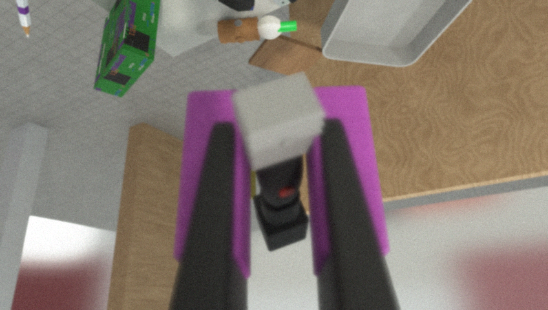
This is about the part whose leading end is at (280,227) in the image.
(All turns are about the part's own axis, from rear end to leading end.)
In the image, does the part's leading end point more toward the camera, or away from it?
Away
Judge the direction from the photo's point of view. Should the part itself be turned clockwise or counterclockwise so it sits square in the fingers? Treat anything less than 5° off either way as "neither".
Clockwise
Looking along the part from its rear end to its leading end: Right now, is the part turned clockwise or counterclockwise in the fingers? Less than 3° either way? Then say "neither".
Counterclockwise
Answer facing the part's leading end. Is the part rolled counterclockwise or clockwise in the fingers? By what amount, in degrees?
18.9° clockwise
